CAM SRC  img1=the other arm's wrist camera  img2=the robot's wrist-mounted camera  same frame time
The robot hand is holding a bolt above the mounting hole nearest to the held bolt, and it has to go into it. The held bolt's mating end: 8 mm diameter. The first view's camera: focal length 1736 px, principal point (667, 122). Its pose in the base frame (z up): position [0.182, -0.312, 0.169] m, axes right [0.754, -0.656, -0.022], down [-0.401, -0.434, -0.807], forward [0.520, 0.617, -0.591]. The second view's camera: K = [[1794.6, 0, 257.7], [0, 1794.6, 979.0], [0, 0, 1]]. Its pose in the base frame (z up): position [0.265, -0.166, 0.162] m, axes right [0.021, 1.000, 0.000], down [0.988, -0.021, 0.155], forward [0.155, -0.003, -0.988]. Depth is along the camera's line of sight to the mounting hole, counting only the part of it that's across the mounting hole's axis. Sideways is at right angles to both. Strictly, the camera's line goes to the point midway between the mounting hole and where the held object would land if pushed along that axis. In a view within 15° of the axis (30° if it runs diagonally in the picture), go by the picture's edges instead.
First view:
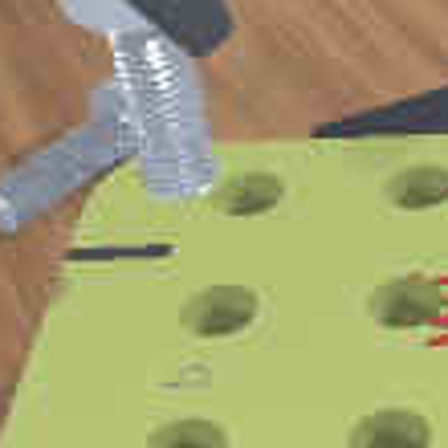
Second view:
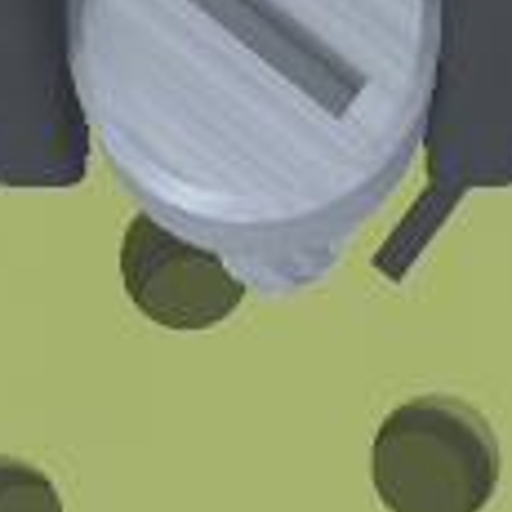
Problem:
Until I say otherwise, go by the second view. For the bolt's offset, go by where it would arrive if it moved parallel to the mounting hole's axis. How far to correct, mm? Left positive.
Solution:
5.8 mm
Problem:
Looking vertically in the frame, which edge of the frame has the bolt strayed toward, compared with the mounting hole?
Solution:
The bottom edge
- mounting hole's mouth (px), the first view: (218, 310)
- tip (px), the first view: (180, 179)
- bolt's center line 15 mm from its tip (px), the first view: (155, 68)
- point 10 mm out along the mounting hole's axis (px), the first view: (201, 241)
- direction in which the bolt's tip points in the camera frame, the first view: [-0.01, 0.79, 0.62]
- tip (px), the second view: (277, 225)
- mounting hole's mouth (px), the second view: (186, 261)
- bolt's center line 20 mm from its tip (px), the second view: (263, 112)
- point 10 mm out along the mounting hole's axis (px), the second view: (179, 221)
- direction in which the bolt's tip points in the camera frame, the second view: [0.04, -0.15, 0.99]
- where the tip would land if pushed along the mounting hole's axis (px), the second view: (275, 282)
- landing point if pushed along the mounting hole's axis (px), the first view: (204, 278)
